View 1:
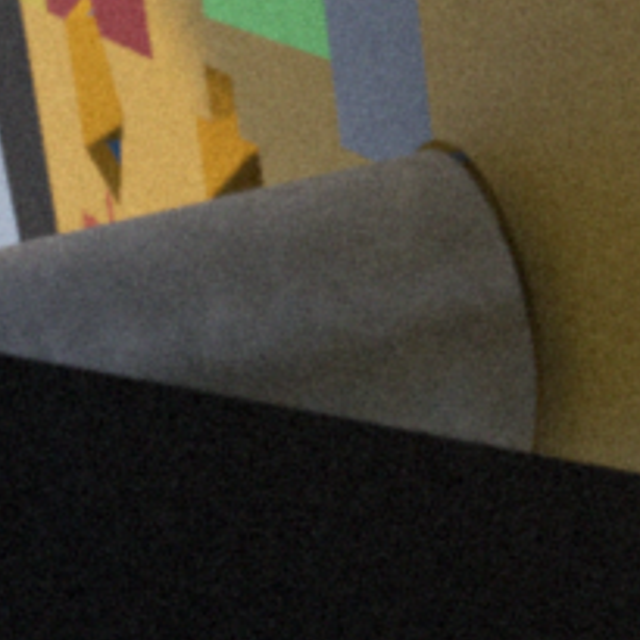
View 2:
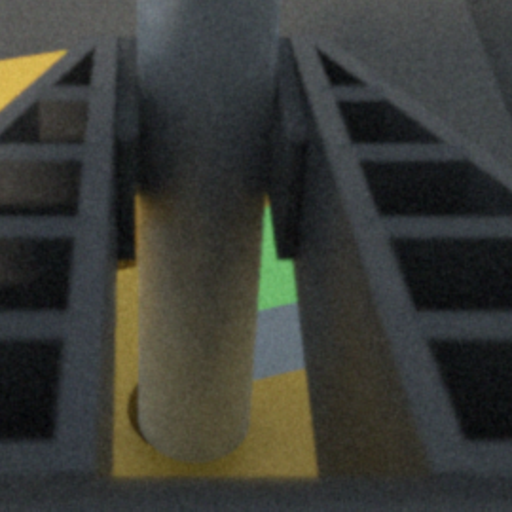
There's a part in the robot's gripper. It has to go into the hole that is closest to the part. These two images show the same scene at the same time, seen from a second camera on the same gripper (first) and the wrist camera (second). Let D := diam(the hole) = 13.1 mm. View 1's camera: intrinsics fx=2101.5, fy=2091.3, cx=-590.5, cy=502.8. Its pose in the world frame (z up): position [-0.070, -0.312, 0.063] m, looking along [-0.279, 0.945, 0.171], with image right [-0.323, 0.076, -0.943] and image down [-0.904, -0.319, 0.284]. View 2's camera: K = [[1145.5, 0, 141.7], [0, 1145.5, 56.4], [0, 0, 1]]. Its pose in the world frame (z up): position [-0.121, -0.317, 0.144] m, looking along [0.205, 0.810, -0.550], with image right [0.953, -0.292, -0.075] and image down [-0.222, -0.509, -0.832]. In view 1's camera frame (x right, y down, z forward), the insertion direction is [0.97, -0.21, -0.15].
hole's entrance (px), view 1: (465, 310)
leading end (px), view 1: (459, 319)
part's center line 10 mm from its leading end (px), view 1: (179, 380)
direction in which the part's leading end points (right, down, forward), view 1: [0.97, -0.21, -0.15]
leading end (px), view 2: (194, 416)
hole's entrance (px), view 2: (183, 408)
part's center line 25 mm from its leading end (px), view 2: (200, 249)
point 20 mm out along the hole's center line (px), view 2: (187, 279)
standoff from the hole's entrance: 1 mm
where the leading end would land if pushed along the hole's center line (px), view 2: (193, 422)
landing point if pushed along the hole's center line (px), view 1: (489, 313)
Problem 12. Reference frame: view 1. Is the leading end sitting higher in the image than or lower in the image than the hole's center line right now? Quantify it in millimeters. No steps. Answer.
0 mm
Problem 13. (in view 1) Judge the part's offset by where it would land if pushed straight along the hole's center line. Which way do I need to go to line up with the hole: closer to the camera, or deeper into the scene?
Deeper into the scene.
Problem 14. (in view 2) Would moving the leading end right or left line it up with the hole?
left
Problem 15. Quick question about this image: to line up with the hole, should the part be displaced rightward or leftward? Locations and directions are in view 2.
It should be displaced leftward.
